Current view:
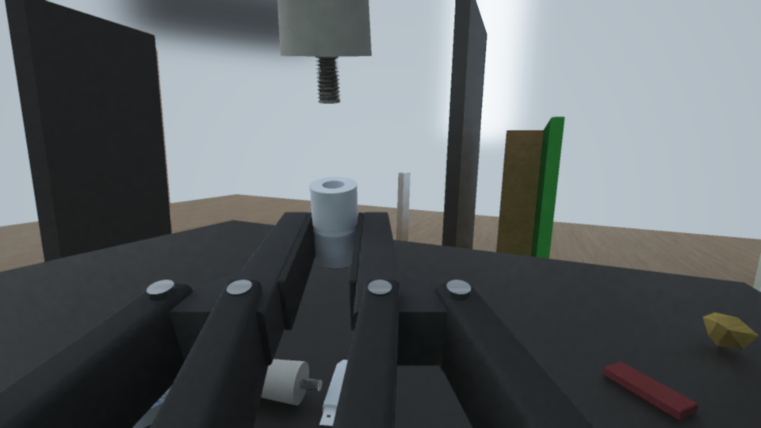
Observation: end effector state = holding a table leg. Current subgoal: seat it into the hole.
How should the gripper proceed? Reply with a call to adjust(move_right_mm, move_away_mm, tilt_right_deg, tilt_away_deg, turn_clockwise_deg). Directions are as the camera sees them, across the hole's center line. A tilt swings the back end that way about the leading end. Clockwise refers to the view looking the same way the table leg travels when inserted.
adjust(-0.2, 0.1, 0, 0, 0)

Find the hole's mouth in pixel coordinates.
x=333, y=184

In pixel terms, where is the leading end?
x=329, y=102

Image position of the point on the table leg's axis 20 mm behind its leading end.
x=324, y=13

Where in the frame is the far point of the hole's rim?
x=333, y=180

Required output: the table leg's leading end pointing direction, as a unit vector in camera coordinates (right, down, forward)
[0.00, 0.91, 0.42]

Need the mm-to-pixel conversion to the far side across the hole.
1.2

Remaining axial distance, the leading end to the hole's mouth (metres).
0.0226 m

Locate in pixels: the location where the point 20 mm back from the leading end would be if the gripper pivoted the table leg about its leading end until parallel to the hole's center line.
x=324, y=13

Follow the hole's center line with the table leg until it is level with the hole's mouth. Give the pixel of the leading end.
x=334, y=184

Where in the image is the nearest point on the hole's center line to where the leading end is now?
x=328, y=102
